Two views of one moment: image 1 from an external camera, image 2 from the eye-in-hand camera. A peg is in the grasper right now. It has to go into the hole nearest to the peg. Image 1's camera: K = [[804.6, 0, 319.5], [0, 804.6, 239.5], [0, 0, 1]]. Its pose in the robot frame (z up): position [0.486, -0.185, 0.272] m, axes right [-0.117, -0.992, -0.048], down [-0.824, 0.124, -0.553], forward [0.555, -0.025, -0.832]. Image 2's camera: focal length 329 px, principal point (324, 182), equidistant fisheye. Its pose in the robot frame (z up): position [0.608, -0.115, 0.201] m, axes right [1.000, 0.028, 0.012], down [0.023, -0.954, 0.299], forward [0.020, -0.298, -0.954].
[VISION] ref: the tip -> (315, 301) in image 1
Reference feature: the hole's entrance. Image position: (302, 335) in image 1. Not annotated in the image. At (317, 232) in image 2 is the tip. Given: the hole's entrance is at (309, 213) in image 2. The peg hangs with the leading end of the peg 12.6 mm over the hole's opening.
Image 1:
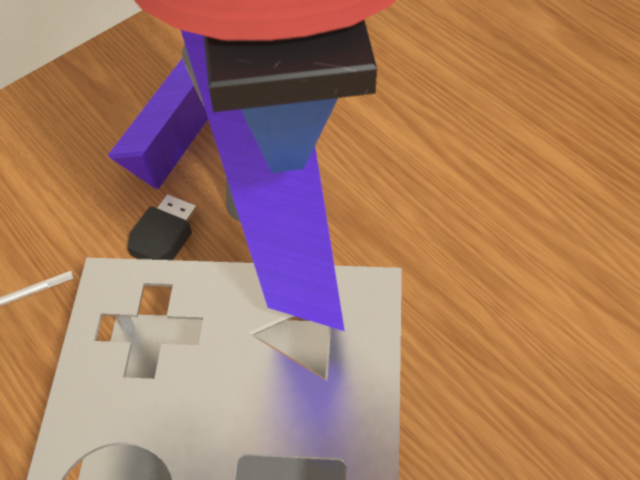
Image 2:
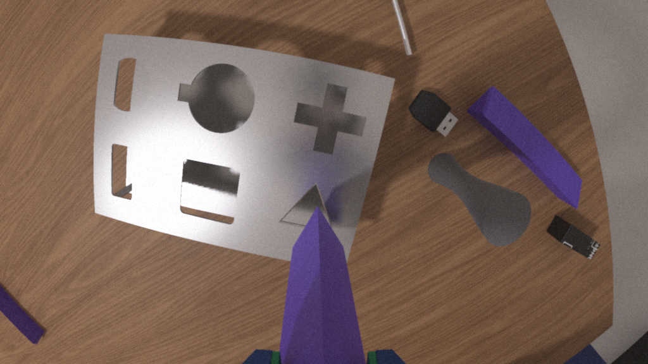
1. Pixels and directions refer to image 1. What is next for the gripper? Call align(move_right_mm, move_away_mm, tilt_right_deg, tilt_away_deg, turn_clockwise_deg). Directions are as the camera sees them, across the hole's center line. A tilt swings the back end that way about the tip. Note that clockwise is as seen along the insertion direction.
align(-5.2, -4.5, 3, -1, 12)
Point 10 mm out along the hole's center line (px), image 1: (300, 320)
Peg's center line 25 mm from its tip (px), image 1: (305, 257)
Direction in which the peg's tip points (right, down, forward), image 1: [0.10, 0.56, 0.82]
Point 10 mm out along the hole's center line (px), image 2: (309, 221)
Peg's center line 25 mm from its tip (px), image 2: (318, 256)
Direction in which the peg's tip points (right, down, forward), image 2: [-0.03, -0.25, 0.97]
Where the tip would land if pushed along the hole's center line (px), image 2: (318, 222)
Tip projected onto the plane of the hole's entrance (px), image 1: (317, 320)
